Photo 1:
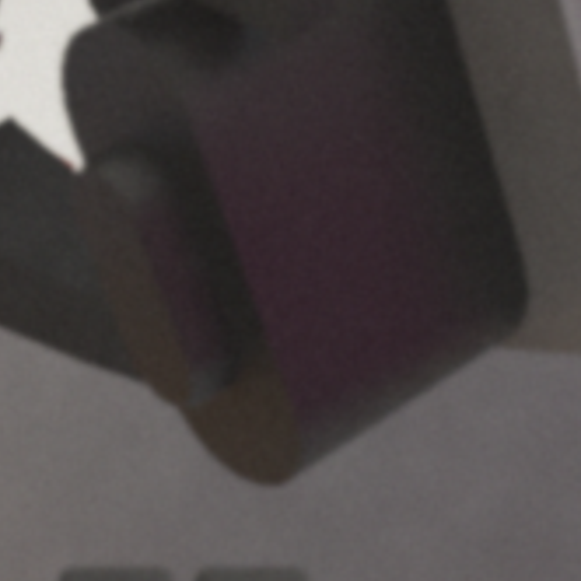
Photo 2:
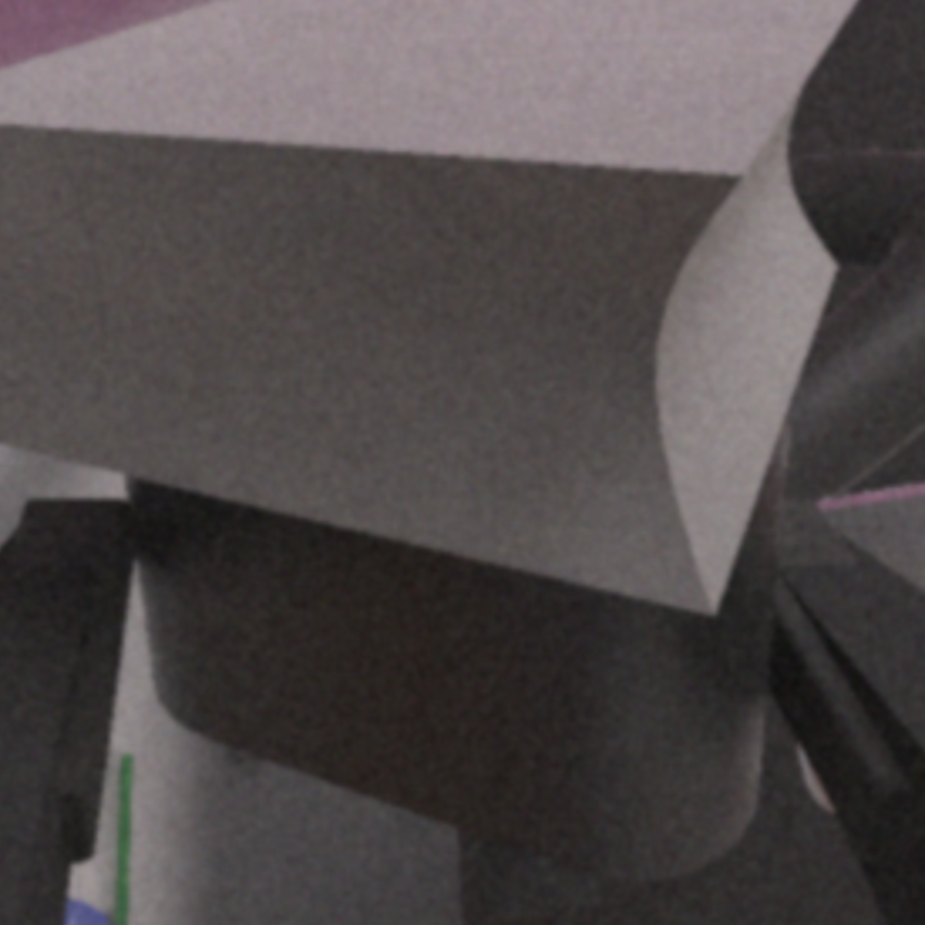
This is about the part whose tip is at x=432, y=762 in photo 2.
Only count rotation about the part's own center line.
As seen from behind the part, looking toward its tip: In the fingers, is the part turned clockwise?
Yes
